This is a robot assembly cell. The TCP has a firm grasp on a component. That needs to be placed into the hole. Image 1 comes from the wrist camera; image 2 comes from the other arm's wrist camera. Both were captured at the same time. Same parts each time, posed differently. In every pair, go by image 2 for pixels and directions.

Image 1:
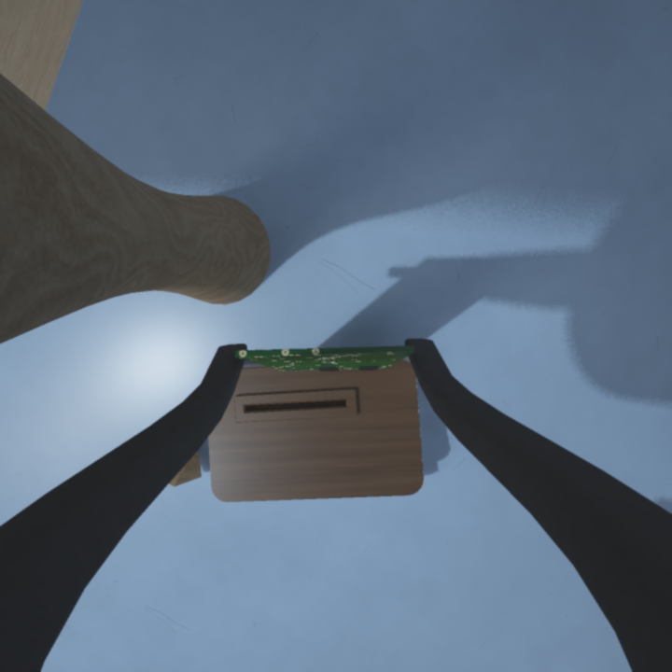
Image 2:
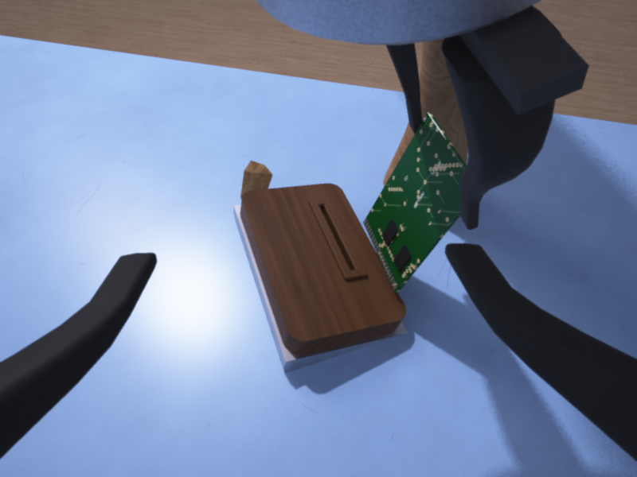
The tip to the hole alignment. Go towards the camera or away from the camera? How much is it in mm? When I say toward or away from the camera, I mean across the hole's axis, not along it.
Away, 4 mm
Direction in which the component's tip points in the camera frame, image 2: [-0.31, 0.62, 0.72]

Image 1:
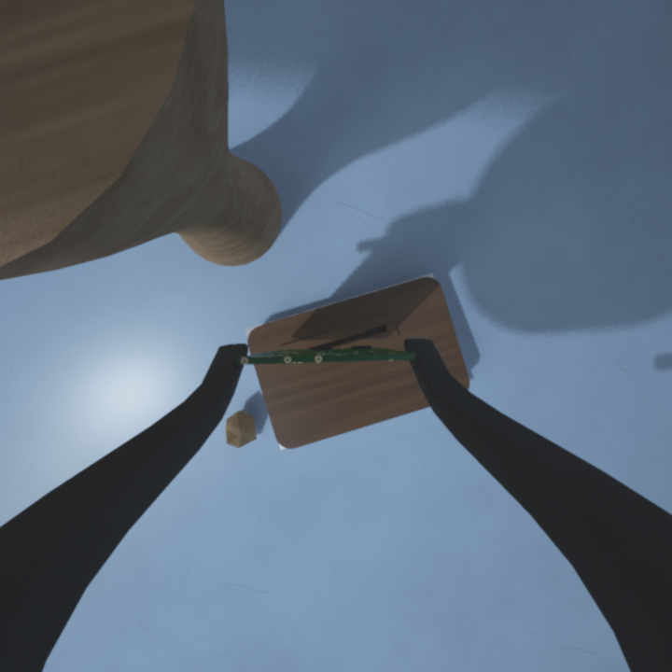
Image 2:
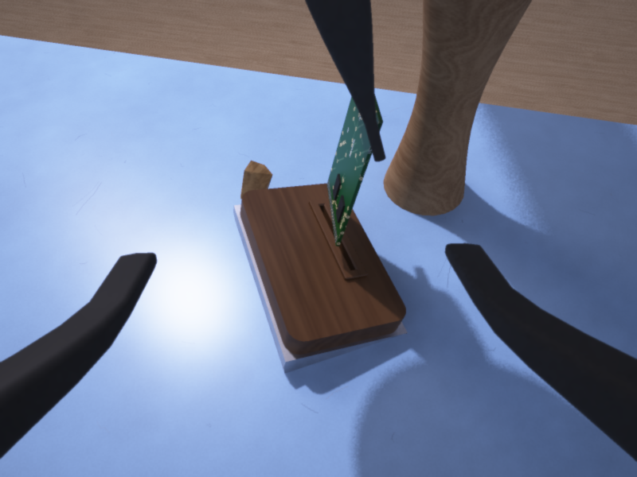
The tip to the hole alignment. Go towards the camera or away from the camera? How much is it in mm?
Towards, 4 mm
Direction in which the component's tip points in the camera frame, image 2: [-0.19, 0.66, 0.73]

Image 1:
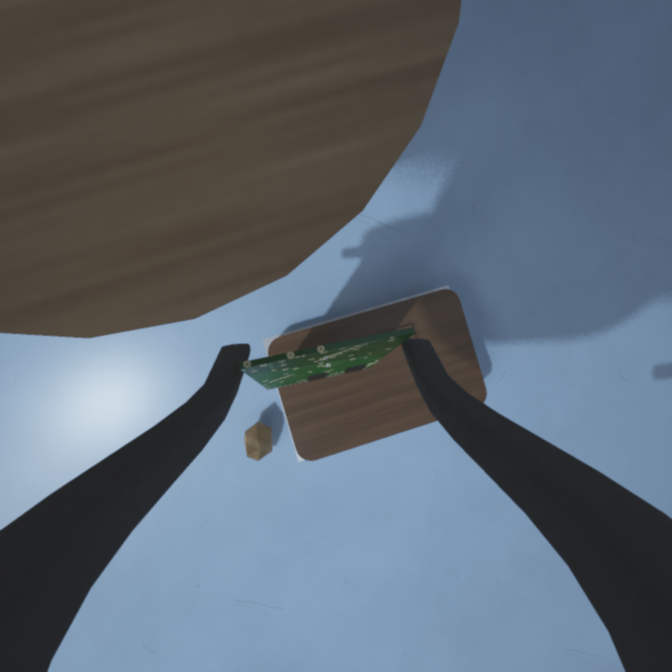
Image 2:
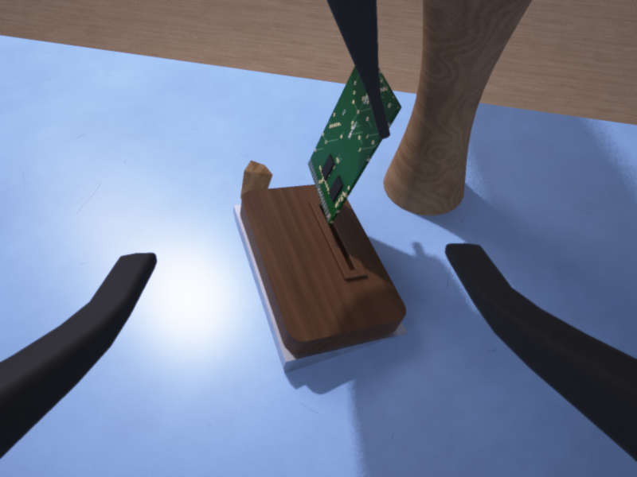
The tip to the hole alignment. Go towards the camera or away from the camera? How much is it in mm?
Towards, 15 mm
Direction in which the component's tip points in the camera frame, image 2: [-0.37, 0.63, 0.68]

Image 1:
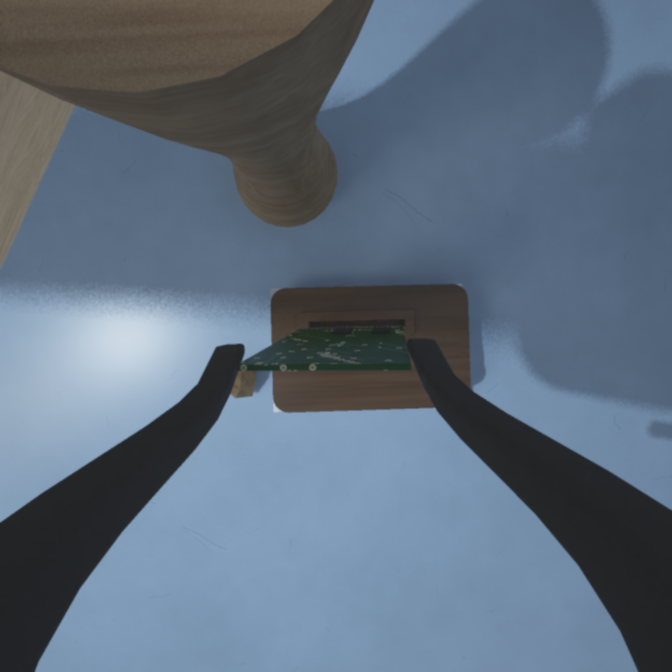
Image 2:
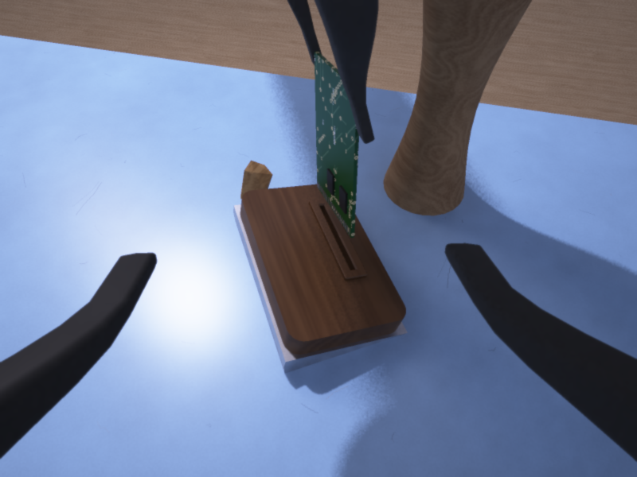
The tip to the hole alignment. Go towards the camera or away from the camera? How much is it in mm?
Towards, 2 mm
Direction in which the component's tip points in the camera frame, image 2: [0.02, 0.75, 0.67]
